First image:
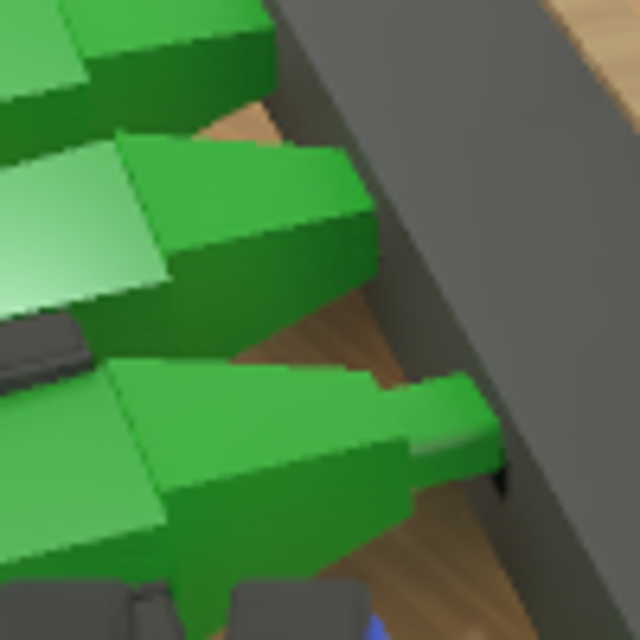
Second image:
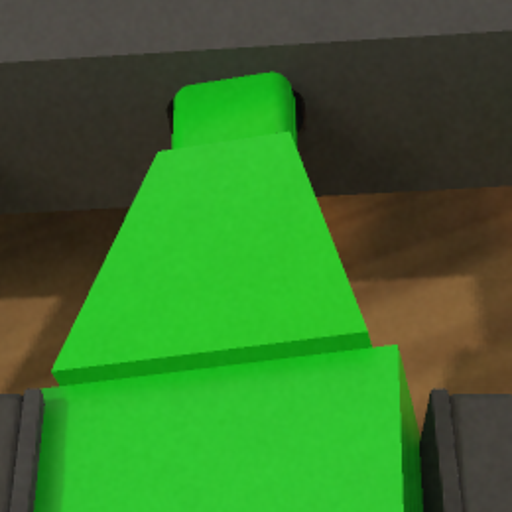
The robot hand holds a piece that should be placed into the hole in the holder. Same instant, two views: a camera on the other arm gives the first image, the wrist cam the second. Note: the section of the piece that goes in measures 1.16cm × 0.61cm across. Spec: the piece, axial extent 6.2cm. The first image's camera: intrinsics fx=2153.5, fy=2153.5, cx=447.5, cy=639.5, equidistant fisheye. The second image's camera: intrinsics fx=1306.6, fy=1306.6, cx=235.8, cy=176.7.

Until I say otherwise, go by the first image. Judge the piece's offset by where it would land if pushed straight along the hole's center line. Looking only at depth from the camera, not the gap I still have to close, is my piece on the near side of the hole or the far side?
It's on the near side.
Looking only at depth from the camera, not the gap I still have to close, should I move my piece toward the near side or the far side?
Toward the far side.
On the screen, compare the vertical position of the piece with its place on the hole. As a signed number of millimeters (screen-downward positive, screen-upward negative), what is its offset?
-2.0 mm
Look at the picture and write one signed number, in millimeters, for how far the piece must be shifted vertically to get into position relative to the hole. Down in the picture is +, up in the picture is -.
+2.0 mm
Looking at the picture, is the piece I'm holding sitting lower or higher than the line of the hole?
higher
